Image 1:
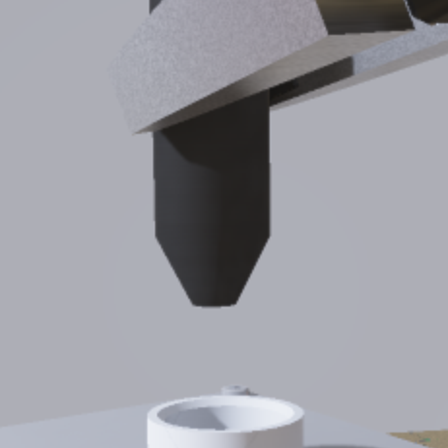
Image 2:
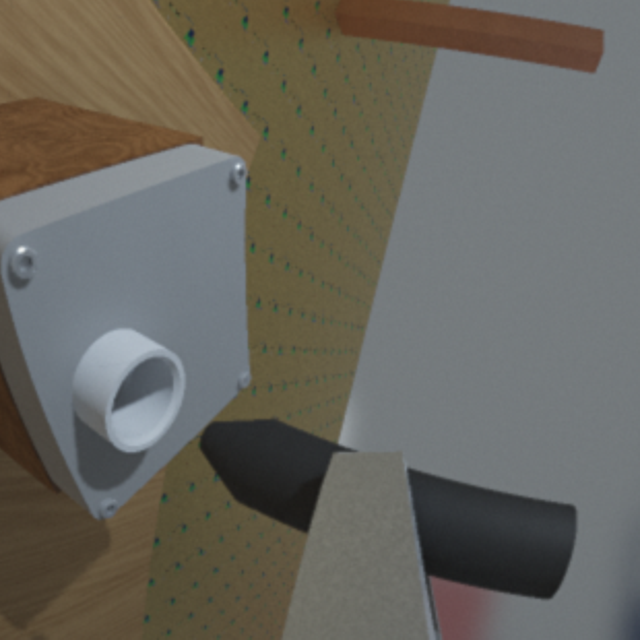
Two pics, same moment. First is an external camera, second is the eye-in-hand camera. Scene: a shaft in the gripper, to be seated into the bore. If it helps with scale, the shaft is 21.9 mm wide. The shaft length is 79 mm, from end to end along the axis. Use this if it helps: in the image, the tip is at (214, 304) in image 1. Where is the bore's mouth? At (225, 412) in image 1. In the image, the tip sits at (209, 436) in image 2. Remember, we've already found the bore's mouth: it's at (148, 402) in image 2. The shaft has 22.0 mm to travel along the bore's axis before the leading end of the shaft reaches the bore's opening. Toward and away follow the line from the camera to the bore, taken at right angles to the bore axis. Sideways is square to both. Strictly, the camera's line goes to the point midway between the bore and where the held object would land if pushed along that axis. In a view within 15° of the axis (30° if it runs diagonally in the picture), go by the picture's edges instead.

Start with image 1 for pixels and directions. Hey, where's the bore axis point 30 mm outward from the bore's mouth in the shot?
(222, 260)
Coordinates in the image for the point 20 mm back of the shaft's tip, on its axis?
(212, 198)
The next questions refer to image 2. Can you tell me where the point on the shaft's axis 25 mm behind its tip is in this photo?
(307, 482)
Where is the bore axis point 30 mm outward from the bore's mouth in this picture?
(243, 455)
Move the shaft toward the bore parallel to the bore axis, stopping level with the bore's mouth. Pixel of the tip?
(141, 396)
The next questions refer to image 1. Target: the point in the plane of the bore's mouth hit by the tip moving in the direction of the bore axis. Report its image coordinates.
(216, 417)
